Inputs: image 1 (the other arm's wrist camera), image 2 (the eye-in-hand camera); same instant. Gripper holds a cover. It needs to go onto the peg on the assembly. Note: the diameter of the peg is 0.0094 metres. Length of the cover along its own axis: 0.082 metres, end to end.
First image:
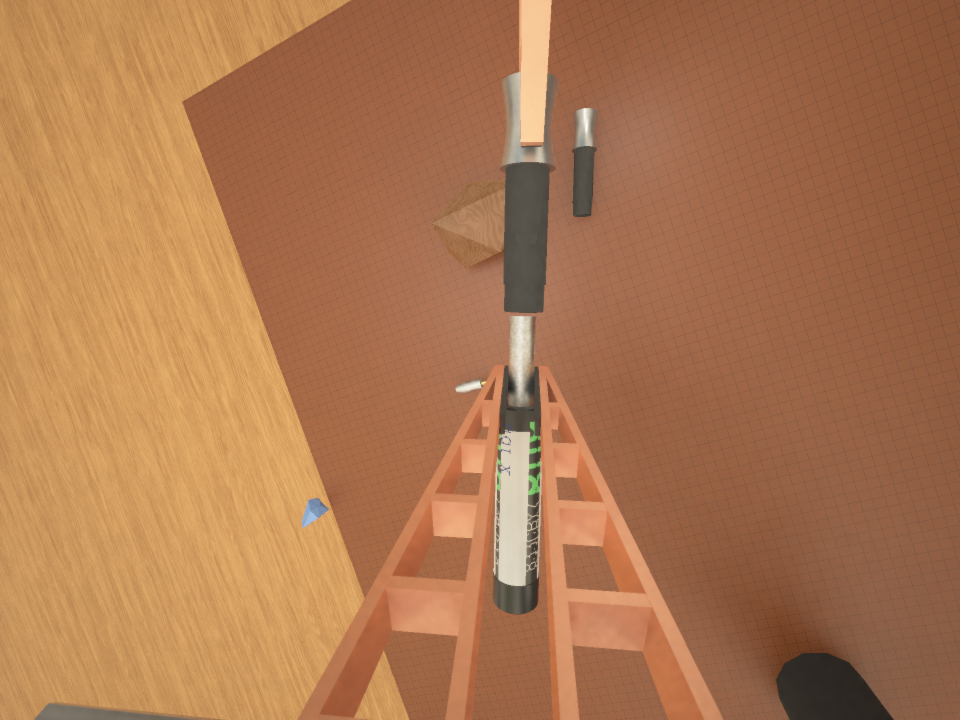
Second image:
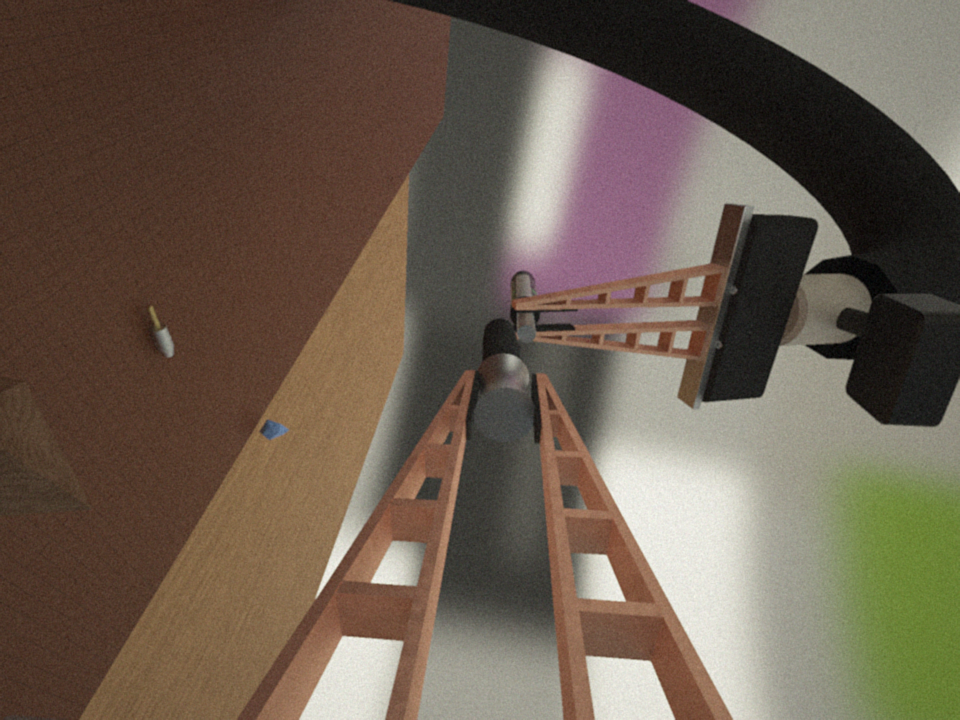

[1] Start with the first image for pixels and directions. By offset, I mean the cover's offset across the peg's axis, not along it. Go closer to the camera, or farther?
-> Closer.
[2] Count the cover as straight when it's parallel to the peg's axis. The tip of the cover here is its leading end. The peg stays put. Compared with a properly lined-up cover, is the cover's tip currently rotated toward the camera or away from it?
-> The tip is rotated 3.1° away from the camera.
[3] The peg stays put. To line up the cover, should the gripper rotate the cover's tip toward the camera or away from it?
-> Rotate the tip 3.1° toward the camera.
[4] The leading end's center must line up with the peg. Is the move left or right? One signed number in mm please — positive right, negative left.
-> -0.3
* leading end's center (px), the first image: (523, 311)
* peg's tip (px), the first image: (522, 316)
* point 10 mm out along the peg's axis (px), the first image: (523, 288)
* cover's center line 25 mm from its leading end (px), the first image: (525, 246)
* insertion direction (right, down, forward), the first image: [-0.02, 0.99, 0.12]
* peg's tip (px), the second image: (526, 334)
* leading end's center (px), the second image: (499, 332)
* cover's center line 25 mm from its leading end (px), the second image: (500, 351)
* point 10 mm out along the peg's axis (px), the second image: (527, 341)
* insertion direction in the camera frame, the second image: [0.07, -0.39, 0.92]
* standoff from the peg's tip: 1.5 mm
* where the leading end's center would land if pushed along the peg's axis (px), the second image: (499, 331)
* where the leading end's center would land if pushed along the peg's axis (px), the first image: (523, 315)
